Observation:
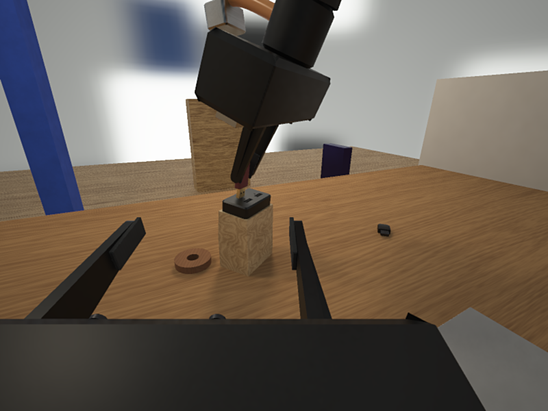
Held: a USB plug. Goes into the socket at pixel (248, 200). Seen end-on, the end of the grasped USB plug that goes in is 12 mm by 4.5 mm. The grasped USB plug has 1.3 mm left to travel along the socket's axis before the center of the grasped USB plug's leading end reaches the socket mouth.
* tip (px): [240, 196]
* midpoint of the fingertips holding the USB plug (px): [241, 178]
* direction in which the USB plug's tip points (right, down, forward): [-0.14, 0.91, 0.38]
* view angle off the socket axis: 67 deg
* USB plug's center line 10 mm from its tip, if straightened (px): [240, 188]
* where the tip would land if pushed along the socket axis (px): [240, 197]
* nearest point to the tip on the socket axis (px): [248, 199]

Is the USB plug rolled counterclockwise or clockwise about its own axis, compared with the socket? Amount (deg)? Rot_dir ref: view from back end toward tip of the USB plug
Can't tell exactly from this view: probably between 31 deg clockwise and 14 deg counterclockwise. A closer look or another angle would help.

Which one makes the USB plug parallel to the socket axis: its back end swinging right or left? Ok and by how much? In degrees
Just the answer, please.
2 deg left

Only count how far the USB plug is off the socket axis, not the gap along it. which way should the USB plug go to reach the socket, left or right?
right

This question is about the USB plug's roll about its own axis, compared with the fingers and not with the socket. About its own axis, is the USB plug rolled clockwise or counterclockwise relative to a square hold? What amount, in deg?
Unclear from this view: probably between 6 deg clockwise and 39 deg counterclockwise. A closer look or another angle would help.

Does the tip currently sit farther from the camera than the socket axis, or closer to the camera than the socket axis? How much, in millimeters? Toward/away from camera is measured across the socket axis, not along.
Unclear from this view: probably between 0.0 mm and 12.0 mm farther. I'd look again from closer, or from another side.
